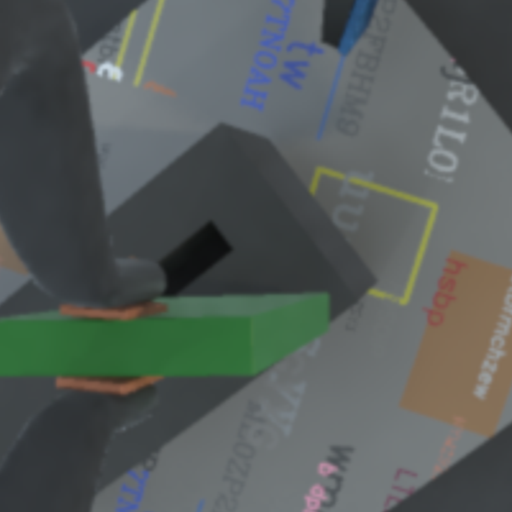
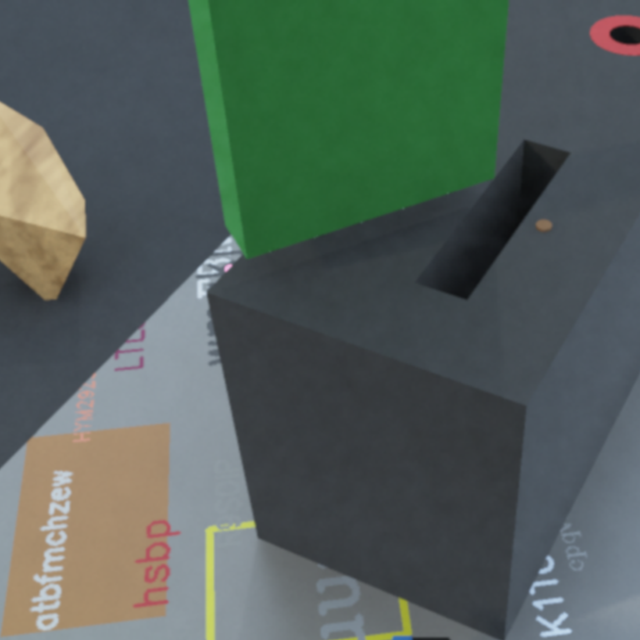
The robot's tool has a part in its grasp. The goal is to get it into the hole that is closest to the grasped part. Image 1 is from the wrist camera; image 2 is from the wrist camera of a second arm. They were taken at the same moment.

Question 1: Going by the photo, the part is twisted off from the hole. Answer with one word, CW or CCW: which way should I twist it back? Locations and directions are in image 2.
CCW
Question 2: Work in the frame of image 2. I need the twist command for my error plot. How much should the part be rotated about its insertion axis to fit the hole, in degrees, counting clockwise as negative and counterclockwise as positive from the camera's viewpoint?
35°
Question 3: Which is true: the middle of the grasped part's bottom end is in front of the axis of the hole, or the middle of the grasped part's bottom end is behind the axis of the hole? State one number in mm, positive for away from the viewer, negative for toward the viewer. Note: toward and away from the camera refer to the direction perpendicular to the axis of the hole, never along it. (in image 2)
-3.9
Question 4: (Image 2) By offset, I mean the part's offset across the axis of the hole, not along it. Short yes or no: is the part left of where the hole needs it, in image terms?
Yes
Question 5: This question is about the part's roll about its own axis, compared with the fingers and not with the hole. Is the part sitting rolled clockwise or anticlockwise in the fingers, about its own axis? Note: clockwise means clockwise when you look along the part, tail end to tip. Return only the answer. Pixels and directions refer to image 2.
Anticlockwise
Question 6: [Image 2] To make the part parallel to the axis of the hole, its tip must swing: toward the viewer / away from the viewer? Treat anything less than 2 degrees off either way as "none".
Toward
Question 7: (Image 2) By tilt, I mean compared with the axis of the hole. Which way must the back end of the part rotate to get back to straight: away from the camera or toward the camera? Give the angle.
Away from the camera, 2°
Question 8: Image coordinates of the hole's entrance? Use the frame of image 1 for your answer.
(153, 289)
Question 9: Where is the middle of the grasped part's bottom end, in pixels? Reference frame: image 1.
(236, 314)
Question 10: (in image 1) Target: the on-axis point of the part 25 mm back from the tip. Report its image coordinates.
(203, 323)
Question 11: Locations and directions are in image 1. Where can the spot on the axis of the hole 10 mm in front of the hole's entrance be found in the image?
(137, 294)
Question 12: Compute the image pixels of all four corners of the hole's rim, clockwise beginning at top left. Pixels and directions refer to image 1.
(75, 327), (211, 219), (234, 249), (97, 356)
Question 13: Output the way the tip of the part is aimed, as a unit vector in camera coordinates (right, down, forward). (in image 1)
[0.28, 0.02, 0.96]
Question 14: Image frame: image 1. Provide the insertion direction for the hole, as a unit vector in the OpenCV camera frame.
[0.28, -0.03, 0.96]
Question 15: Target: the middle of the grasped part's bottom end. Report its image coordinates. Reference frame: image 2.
(364, 202)
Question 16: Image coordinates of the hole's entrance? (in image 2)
(498, 213)
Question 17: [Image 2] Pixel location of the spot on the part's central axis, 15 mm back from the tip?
(360, 95)
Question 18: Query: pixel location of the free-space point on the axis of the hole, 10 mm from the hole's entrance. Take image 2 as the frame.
(501, 145)
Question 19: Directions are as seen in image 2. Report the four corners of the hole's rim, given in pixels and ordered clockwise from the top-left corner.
(524, 139), (571, 152), (467, 300), (414, 282)
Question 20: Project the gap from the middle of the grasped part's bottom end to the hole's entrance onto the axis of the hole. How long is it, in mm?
4.5 mm
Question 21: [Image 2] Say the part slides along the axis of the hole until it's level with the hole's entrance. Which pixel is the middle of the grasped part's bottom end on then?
(365, 231)
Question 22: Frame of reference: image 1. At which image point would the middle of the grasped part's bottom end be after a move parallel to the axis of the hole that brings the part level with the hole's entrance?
(241, 311)
